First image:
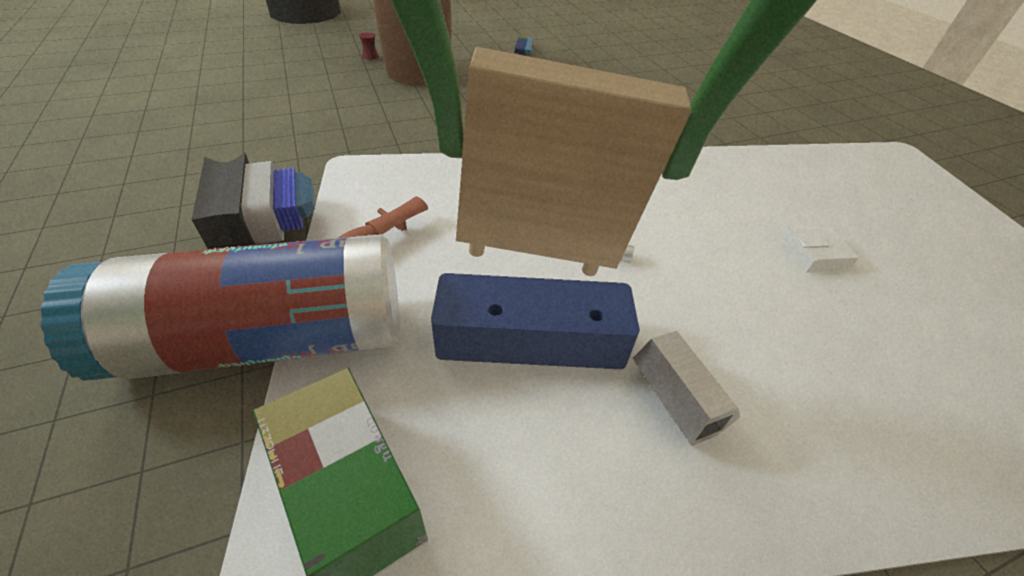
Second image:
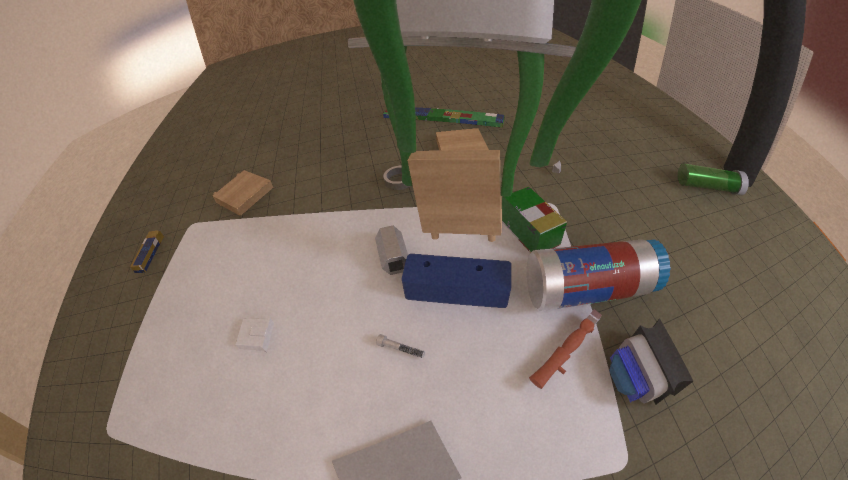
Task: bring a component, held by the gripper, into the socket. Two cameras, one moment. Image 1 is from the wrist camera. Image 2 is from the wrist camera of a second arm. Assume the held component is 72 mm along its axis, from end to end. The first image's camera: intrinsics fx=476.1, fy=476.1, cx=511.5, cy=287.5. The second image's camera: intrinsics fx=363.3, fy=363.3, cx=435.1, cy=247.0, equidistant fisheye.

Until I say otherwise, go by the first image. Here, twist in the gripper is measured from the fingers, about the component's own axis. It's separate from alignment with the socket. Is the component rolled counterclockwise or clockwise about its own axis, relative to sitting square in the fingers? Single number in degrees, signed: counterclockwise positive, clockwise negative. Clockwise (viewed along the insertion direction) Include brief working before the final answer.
Across its leading end, its midline runs from (468, 251) to (596, 272)
Square in the fingers, that would run from (468, 250) to (596, 273)
So it's rolled about 1° counterclockwise
=> 1

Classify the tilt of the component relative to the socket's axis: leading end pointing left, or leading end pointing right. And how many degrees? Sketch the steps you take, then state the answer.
Leading end at (532, 262)
50 mm back along its center line: (563, 148)
If it were straight, that would be at (545, 140)
The difference has a component of 18.2 px right
At about 3.37 px/mm, that's 18.2 / 3.37 = 5.4 mm
Its upper end leans asin(5.4 / 50) = 6° that way, so its leading end points left
=> 6° left

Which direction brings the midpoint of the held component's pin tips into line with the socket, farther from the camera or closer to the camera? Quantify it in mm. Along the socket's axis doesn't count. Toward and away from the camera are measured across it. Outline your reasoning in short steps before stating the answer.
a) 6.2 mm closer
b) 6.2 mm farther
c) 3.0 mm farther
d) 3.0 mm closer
The first image: leading end at (532, 262), socket at (546, 312)
The second image: leading end at (463, 238), socket at (452, 265)
Let g be the gap along the axis, d the offset away from the first image's camera, and s the offset to the right in the first image
s ≈ -7.8 mm
In the first image it looks 17.9 mm out along the axis: 0.66 g + 0.75 d + 0.02 s = 17.9
In the second image it looks 20.3 mm out along the axis: 0.63 g - 0.75 d + 0.17 s = 20.3
Solving: g = 30.8 mm, d = -3.0 mm
=> c

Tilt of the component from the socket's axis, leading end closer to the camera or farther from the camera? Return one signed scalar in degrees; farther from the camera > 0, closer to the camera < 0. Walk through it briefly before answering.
Leading end at (532, 262)
50 mm back along its center line: (563, 148)
If it were straight, that would be at (545, 140)
The difference has a component of 4.9 px closer to the camera
At about 1.71 px/mm, that's 4.9 / 1.71 = 2.9 mm
Its upper end leans asin(2.9 / 50) = 3° that way, so its leading end points farther from the camera
=> 3

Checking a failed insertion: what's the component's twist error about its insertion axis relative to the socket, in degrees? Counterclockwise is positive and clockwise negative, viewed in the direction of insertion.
-3°

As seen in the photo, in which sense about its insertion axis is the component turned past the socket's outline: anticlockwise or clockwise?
clockwise
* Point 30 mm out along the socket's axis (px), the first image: (553, 260)
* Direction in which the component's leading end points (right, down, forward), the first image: [-0.15, 0.63, 0.76]
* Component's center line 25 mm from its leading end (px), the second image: (460, 212)
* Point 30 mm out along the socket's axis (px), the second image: (452, 240)
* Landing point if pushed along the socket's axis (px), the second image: (462, 264)
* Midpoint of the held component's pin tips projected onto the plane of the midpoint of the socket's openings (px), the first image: (527, 315)

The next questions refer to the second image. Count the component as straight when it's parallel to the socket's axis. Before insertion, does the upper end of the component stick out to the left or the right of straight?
left
